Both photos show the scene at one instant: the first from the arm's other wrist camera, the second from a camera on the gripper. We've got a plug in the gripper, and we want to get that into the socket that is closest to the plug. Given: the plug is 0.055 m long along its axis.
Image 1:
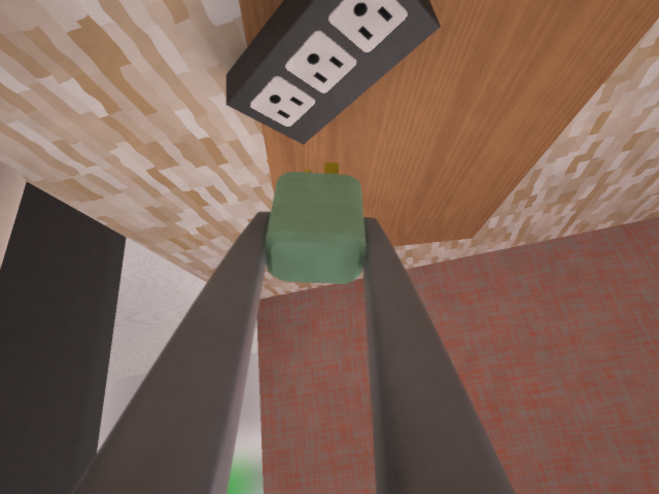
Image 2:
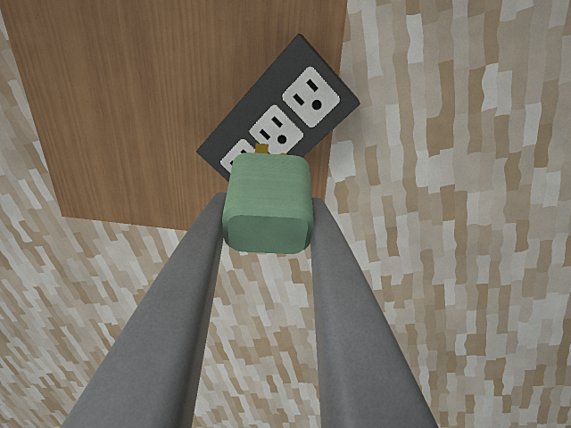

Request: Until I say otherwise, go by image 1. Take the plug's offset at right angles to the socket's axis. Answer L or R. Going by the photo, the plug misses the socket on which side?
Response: L
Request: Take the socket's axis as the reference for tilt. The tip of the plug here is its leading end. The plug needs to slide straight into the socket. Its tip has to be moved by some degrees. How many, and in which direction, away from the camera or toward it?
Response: 19 degrees, toward the camera.
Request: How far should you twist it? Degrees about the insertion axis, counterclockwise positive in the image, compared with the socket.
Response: -39
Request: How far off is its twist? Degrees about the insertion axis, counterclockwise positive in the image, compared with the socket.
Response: +39
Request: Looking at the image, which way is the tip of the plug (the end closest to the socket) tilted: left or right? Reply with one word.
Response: right
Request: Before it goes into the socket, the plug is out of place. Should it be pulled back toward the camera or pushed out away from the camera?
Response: Pulled back
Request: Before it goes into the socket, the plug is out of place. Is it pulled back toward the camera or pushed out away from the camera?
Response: Pushed out
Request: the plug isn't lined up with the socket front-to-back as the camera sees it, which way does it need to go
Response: forward, toward the camera
